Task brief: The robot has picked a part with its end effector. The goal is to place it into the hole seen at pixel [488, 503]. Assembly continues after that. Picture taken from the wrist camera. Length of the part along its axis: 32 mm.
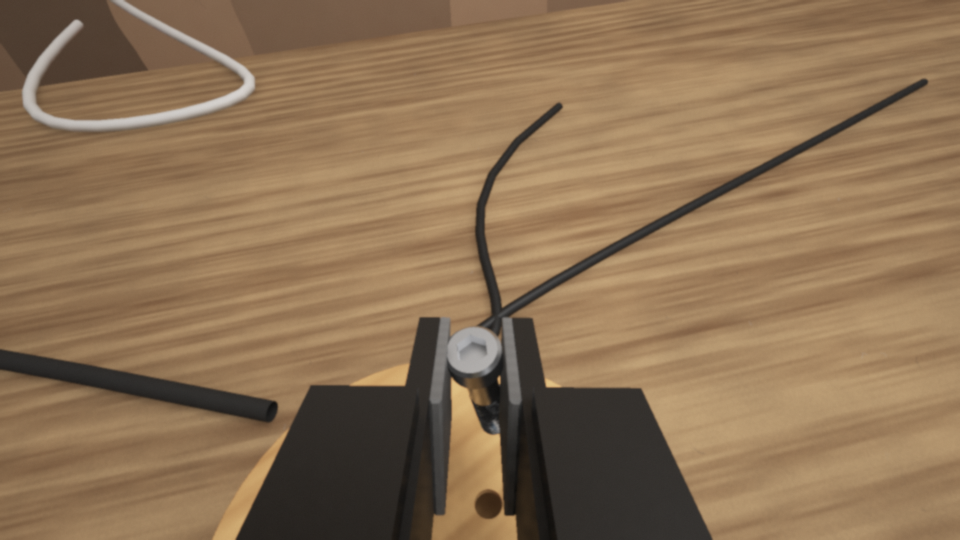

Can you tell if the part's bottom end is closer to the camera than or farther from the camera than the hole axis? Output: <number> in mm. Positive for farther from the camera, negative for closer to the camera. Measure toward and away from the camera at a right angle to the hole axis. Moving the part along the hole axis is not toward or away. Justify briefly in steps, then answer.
Tip at (494, 421), hole at (488, 503)
Gap along the axis ≈ 28.0 mm
Pushed straight in, it lands at (495, 467)
Its miss has a component of 36.3 px farther from the camera
Scale that way ≈ 4.24 px/mm
Offset = 36.3 / 4.24 = 8.6 mm
=> 8.6
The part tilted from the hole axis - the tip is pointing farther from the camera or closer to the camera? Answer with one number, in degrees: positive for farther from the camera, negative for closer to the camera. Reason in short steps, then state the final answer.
Tip at (494, 421)
30 mm back along its center line: (473, 354)
If it were straight, that would be at (491, 345)
The difference has a component of 7.2 px closer to the camera
At about 5.38 px/mm, that's 7.2 / 5.38 = 1.3 mm
Its upper end leans asin(1.3 / 30) = 2° that way, so its tip points farther from the camera
=> 2
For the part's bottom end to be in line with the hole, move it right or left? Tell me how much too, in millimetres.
2.3 mm left
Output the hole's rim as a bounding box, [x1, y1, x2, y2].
[474, 489, 502, 519]
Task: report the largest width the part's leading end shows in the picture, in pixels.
28
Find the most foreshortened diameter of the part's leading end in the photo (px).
27
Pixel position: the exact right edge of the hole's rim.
(502, 503)
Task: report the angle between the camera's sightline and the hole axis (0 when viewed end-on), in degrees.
15
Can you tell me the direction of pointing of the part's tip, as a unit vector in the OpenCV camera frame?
[0.14, 0.60, 0.79]
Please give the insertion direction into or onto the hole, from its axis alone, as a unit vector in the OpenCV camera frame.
[0.05, 0.64, 0.76]
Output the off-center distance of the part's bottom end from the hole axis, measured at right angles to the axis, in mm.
8.8
